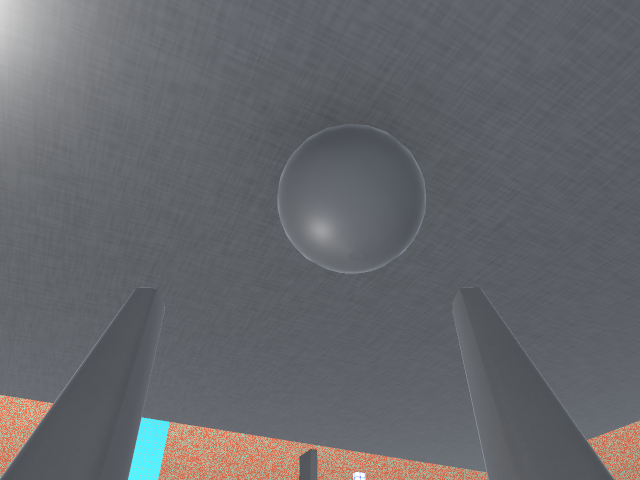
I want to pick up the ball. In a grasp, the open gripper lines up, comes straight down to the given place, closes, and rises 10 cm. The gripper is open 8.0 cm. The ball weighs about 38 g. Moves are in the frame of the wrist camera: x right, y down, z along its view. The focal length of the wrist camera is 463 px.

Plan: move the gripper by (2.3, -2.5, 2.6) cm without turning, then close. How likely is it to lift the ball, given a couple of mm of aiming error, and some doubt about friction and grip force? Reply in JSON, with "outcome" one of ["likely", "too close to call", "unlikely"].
{"outcome": "too close to call"}

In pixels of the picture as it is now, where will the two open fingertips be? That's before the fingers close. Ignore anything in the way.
(258, 211) and (501, 212)

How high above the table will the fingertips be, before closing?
3.1 cm

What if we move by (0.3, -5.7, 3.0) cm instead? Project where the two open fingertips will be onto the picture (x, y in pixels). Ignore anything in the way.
(201, 115) and (439, 117)

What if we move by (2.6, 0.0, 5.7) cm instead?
(277, 279) and (479, 279)
